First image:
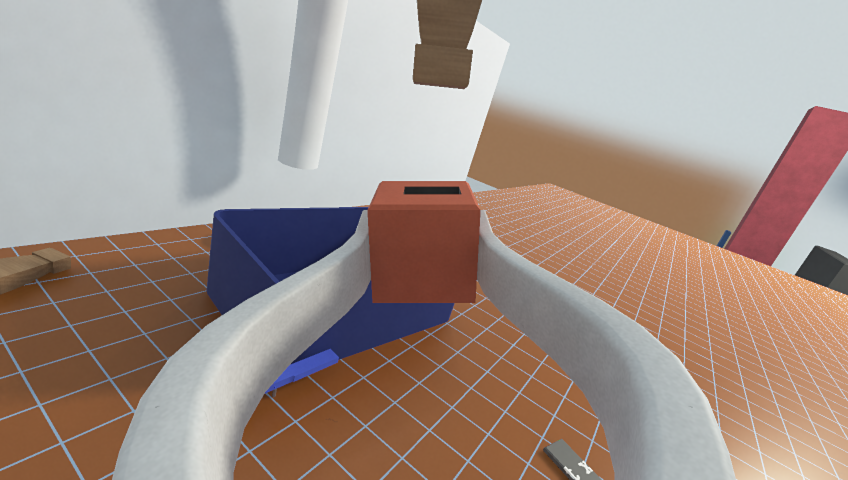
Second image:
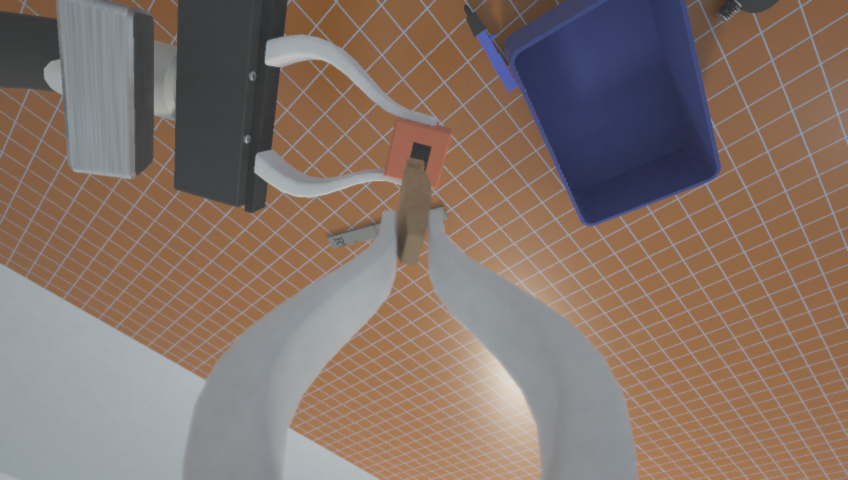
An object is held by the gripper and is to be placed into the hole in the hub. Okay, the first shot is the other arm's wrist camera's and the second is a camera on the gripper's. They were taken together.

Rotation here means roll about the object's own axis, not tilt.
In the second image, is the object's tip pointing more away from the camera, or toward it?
Away
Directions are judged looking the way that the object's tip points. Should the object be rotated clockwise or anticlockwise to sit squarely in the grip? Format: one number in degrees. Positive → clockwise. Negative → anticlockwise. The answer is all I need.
-13
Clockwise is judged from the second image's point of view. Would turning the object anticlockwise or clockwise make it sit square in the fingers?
Anticlockwise
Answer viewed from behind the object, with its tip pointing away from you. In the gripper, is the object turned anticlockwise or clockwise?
Clockwise
